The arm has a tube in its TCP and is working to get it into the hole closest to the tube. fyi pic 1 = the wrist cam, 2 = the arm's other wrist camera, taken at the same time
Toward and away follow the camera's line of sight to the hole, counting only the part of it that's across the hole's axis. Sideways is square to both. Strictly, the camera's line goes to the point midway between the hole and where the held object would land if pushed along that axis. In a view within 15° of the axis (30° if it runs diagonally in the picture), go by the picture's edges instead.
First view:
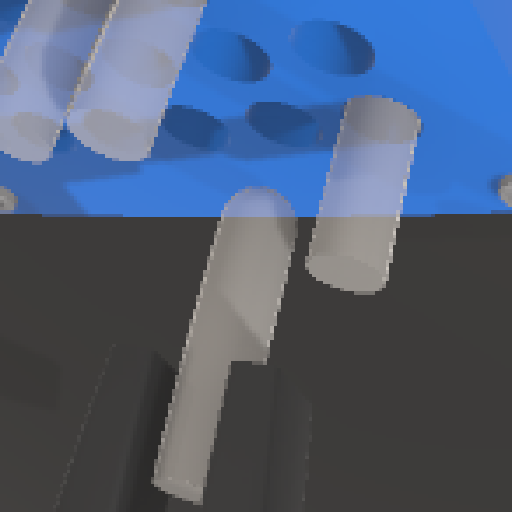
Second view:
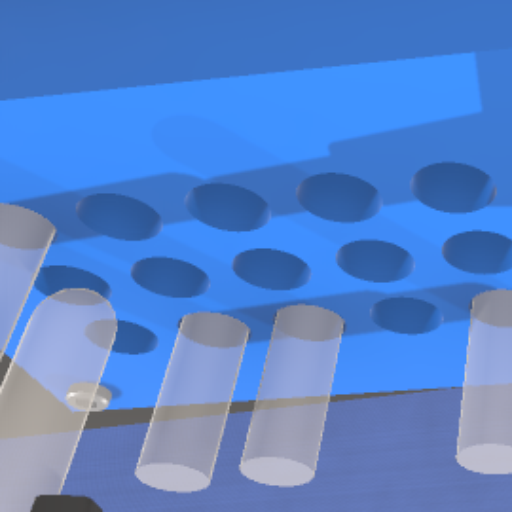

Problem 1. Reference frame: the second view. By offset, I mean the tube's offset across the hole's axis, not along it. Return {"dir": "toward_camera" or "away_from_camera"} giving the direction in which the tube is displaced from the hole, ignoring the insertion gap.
{"dir": "away_from_camera"}

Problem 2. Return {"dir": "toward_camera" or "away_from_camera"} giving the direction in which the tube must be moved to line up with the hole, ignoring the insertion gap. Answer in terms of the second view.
{"dir": "toward_camera"}

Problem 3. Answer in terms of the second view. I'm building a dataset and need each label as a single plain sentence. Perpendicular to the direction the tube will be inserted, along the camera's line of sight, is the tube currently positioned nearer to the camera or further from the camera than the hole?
It is positioned further from the camera.
